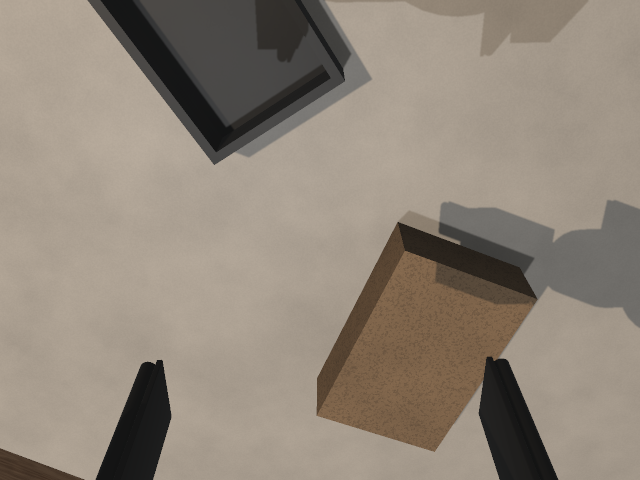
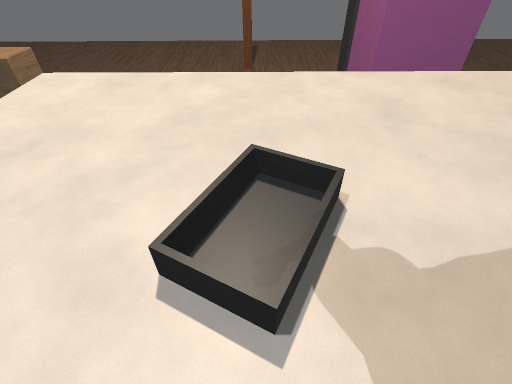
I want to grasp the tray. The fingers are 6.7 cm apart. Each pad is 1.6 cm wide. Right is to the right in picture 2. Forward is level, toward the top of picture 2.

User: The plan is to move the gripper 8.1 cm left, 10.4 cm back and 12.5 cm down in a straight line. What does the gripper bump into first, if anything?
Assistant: Nothing
